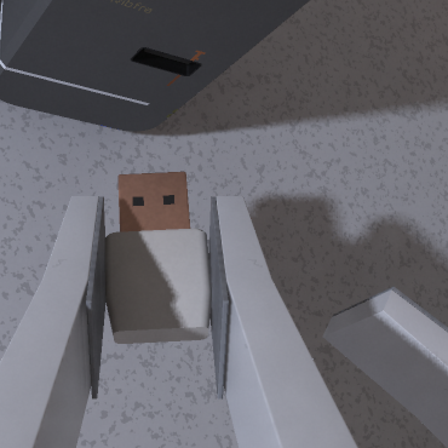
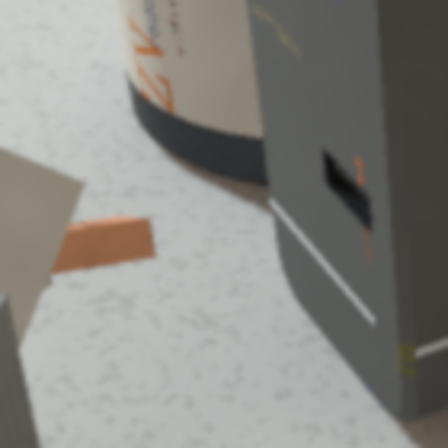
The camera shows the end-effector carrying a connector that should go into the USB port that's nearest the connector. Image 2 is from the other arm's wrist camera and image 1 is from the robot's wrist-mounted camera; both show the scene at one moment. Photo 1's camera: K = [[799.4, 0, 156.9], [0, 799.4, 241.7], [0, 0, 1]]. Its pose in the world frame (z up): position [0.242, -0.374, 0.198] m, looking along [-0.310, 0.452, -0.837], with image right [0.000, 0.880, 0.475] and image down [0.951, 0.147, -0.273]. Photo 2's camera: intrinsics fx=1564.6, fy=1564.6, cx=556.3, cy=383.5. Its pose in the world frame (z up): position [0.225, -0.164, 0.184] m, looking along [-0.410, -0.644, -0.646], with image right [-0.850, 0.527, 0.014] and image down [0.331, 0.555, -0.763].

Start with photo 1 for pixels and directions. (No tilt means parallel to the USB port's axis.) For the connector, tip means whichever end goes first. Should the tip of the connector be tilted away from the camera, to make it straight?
No
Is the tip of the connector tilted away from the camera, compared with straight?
Yes
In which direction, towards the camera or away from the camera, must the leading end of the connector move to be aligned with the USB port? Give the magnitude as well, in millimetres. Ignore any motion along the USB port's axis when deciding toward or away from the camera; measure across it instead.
away, 1.7 mm
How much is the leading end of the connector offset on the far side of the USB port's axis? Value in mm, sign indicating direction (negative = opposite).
-1.7
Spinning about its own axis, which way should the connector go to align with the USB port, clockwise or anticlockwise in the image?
It should go clockwise.
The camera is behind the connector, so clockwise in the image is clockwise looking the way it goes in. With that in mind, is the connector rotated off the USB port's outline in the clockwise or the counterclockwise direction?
It's rotated off in the counterclockwise direction.
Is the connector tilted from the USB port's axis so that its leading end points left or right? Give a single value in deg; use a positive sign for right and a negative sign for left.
-3
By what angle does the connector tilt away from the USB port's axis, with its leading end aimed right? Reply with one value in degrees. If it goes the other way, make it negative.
-3
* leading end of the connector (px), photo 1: [152, 178]
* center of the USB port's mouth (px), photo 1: [166, 62]
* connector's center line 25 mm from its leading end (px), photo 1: [159, 309]
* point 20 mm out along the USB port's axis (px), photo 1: [166, 159]
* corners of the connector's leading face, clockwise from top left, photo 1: [117, 173], [186, 170], [185, 183], [118, 186]
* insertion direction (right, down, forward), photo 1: [0.00, -0.95, 0.31]
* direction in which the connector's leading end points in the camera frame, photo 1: [-0.05, -0.90, 0.44]
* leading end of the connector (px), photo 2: [138, 236]
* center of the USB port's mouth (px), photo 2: [347, 190]
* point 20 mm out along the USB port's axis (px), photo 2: [186, 239]
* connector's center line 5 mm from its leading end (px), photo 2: [94, 243]
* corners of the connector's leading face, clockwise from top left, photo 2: [120, 215], [150, 217], [157, 258], [126, 253]
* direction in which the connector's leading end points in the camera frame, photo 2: [0.85, -0.20, 0.49]
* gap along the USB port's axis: 24.5 mm
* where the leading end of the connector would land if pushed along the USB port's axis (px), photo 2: [335, 176]
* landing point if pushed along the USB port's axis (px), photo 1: [152, 57]
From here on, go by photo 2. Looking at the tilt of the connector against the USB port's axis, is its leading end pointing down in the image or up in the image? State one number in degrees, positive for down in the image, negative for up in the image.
8
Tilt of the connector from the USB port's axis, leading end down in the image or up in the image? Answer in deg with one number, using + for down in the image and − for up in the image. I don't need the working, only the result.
8
